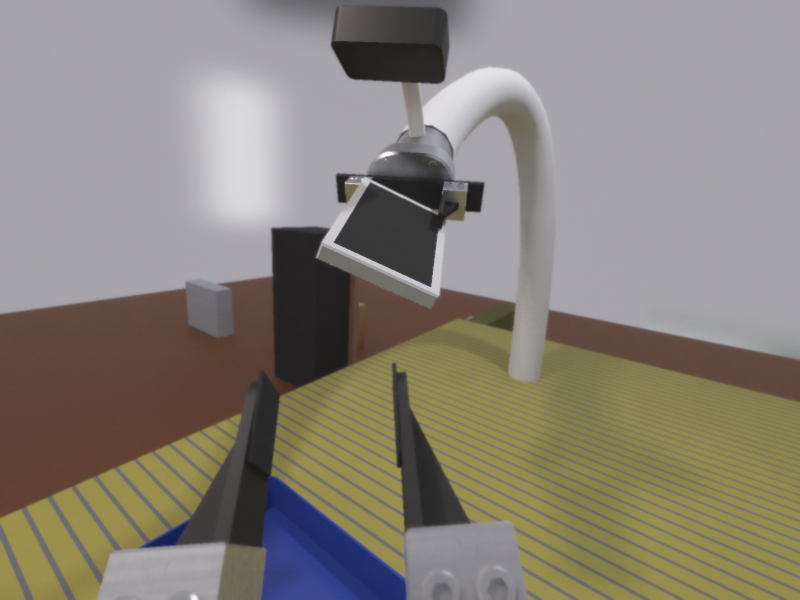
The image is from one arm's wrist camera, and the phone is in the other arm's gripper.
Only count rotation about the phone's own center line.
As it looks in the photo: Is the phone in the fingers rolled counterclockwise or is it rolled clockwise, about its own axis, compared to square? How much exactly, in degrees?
Clockwise, 24°
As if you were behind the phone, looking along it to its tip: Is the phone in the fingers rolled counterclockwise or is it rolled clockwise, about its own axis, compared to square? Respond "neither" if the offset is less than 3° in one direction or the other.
Counterclockwise
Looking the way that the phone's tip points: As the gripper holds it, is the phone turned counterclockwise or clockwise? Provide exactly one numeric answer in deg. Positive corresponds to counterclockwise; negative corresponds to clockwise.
24
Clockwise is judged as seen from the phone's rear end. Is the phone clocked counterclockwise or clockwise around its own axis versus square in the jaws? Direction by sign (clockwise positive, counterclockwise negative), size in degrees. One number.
-24
